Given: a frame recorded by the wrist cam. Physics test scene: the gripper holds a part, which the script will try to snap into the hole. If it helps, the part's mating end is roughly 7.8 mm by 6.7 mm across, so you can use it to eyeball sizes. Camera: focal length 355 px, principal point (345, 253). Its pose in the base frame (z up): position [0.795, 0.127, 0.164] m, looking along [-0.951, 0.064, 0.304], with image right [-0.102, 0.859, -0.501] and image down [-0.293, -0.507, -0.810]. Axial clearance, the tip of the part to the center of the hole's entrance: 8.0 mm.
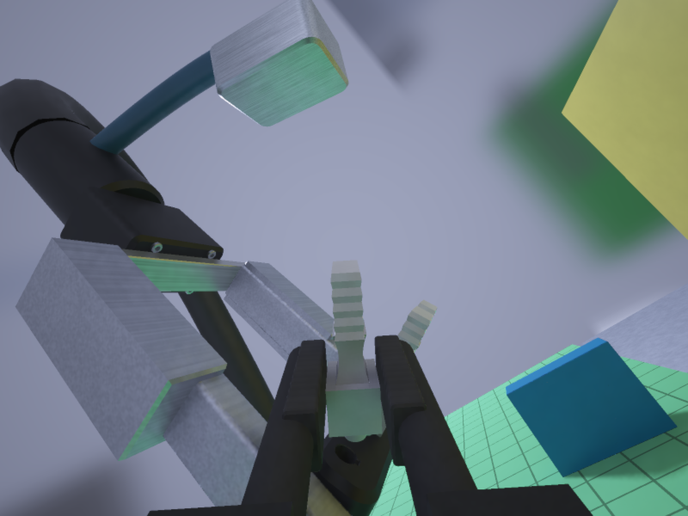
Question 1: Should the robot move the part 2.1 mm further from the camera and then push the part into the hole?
Not yet. Tilt the part's tail end 27° to the right and 13° further from the camera, pivoting on its tip. Roll it 21° clockwise, as seen from its tail end. Then make that move, and guide it straight in.

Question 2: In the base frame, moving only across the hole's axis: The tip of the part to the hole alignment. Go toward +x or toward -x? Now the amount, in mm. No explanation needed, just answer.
-x, 1.9 mm

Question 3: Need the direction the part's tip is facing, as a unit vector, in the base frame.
[-0.45, -0.44, -0.78]

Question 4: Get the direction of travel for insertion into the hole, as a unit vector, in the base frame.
[-0.31, -0.82, -0.47]

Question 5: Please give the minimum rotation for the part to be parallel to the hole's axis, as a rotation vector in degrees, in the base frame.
[-26, 2, 14]

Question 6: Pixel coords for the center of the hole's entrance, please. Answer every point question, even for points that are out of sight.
(345, 453)

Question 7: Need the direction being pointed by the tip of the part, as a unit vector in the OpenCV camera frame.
[0.06, 0.98, 0.16]

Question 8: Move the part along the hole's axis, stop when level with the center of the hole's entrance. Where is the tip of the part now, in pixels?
(343, 457)

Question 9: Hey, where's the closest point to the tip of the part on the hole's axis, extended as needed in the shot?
(357, 431)
